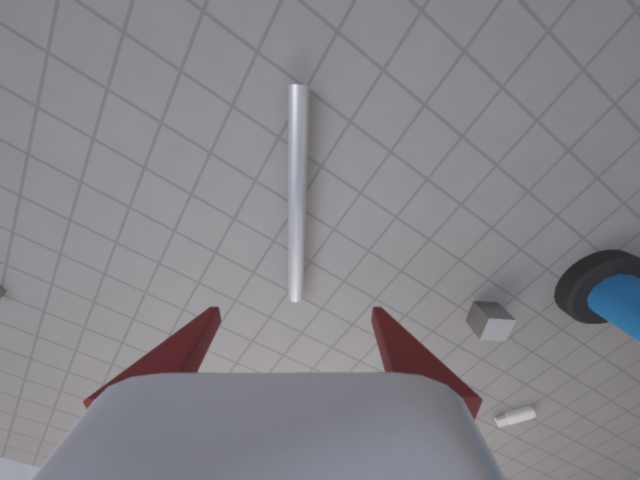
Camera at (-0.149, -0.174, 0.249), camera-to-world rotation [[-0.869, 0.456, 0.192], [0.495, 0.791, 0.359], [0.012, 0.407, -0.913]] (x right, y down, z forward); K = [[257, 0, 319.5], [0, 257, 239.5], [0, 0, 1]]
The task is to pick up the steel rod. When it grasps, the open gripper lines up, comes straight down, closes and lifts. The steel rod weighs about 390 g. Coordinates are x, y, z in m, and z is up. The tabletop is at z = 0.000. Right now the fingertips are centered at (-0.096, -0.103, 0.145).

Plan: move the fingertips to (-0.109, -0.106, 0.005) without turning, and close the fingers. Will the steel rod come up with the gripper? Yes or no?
Yes

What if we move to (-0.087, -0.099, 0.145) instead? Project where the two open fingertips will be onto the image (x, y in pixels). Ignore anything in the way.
(211, 326) and (359, 326)

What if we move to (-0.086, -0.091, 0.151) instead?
(215, 345) and (365, 345)

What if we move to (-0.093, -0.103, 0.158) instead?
(205, 335) and (371, 335)

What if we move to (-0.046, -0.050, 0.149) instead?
(208, 412) and (335, 411)
